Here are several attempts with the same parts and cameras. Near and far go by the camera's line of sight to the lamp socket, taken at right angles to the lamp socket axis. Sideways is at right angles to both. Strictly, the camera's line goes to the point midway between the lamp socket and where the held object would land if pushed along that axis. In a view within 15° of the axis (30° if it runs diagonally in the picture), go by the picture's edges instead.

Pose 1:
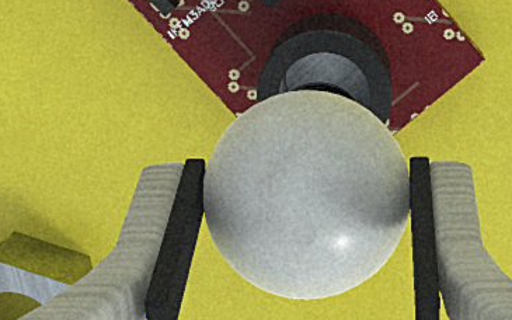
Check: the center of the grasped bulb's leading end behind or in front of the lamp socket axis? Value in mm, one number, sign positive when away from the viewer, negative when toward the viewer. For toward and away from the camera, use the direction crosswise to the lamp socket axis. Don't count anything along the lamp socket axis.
0.1
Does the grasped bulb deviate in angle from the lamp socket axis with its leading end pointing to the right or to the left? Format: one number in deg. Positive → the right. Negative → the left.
0
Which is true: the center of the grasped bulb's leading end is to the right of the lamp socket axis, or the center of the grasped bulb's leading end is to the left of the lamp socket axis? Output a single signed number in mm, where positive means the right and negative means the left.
0.0
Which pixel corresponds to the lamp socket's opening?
[324, 96]
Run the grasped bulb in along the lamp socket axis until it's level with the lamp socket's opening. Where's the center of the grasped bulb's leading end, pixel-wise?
[324, 97]
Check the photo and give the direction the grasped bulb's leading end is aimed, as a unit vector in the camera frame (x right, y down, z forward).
[-0.02, -0.25, 0.97]

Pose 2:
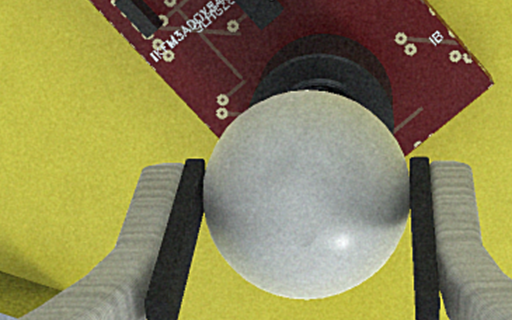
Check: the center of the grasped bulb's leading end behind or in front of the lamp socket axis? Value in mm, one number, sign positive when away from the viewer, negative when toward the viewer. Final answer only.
-0.3
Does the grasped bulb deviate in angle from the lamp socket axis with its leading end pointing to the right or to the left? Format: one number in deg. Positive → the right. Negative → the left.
0
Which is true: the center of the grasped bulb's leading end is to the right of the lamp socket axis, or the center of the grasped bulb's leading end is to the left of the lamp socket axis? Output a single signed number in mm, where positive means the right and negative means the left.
-0.1
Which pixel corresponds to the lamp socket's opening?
[320, 126]
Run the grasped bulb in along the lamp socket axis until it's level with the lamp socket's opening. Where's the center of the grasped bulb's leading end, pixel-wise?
[320, 124]
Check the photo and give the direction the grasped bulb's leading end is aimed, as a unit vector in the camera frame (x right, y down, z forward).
[-0.02, -0.24, 0.97]

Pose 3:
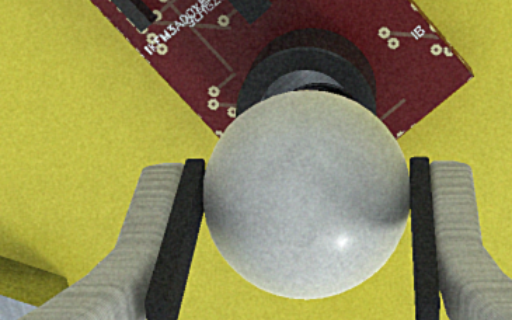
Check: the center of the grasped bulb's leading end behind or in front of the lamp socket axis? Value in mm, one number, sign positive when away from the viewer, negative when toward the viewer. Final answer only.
-1.6
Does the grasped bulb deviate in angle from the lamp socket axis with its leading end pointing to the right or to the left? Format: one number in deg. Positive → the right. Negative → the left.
0
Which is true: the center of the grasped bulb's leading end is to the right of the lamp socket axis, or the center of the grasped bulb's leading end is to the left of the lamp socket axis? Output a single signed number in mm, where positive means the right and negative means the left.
2.4
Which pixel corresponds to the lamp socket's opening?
[306, 116]
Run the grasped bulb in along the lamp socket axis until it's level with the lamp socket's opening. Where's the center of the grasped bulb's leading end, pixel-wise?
[322, 109]
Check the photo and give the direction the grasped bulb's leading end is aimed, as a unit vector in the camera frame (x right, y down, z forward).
[-0.02, -0.24, 0.97]

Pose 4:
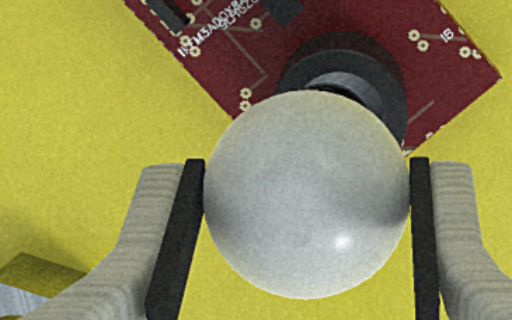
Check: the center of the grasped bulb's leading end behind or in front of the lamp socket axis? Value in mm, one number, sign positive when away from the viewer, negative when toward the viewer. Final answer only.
-1.6
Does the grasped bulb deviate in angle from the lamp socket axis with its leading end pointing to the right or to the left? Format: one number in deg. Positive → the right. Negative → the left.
2
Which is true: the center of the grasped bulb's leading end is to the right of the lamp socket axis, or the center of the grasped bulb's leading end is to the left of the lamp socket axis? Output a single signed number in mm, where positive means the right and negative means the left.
-1.6
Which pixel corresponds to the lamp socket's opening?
[339, 117]
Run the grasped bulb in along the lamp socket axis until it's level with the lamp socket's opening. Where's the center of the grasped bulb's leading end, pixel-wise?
[330, 106]
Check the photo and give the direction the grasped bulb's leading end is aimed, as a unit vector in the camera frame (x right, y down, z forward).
[0.02, -0.24, 0.97]

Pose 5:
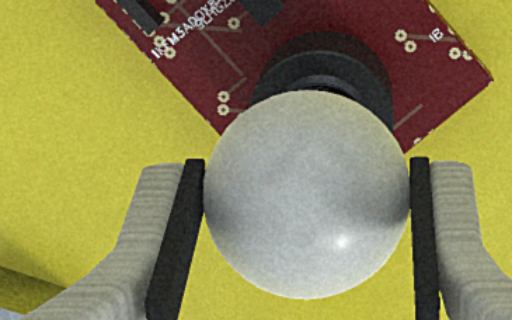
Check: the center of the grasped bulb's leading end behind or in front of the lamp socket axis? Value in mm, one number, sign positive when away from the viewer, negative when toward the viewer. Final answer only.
0.0
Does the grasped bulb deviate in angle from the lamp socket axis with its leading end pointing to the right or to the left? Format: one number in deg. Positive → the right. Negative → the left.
0
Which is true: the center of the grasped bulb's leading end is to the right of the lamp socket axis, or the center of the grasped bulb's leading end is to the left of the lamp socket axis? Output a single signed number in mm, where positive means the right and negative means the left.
0.0
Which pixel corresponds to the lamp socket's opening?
[320, 122]
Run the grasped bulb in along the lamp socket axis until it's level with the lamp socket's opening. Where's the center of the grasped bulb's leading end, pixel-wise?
[320, 122]
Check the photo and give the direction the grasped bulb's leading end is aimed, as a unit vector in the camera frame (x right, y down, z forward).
[-0.02, -0.24, 0.97]

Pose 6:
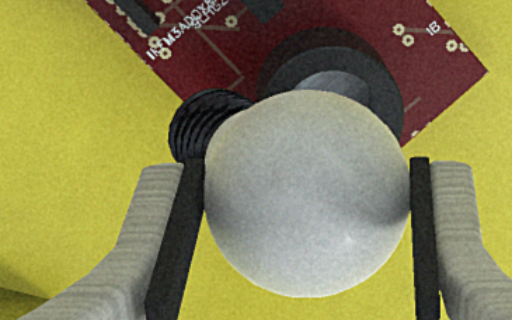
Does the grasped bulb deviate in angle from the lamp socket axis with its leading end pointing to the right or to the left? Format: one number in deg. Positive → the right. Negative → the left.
-24
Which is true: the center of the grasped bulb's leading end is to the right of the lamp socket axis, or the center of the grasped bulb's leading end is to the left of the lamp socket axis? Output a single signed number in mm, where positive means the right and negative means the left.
-18.1
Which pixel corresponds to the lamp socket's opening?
[332, 118]
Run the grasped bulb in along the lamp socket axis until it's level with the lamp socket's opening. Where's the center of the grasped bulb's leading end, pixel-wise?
[211, 126]
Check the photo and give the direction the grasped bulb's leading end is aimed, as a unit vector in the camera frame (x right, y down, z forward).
[-0.55, -0.22, 0.81]

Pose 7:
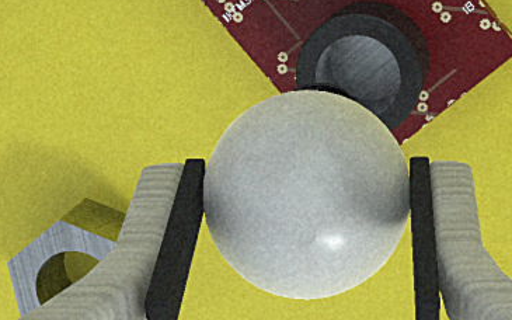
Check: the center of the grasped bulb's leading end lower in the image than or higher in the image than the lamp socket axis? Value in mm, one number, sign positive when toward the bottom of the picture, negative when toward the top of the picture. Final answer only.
1.3
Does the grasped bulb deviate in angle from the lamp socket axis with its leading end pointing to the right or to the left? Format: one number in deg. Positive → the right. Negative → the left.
-8
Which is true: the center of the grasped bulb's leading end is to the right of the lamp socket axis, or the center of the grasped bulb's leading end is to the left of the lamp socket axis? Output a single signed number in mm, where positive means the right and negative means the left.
-1.5
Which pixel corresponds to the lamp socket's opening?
[357, 77]
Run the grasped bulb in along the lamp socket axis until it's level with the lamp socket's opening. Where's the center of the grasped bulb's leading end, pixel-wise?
[349, 84]
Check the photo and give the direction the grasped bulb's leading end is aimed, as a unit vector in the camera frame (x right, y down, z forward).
[-0.02, -0.24, 0.97]

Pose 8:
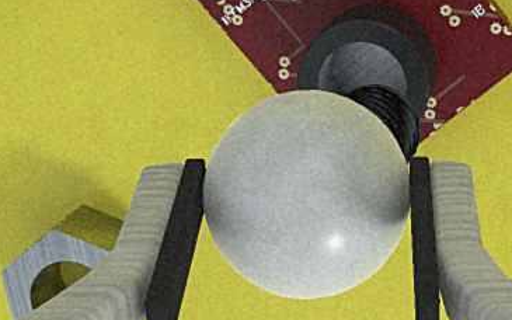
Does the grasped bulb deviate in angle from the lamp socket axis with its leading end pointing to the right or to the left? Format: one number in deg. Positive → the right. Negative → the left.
7
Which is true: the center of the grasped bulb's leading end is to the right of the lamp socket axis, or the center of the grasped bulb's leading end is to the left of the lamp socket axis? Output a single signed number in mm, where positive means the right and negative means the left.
5.5
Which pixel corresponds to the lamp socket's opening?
[362, 86]
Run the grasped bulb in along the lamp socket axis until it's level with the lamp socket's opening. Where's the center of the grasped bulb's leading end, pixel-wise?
[394, 95]
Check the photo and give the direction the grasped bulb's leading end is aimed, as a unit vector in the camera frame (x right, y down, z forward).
[0.28, -0.24, 0.93]
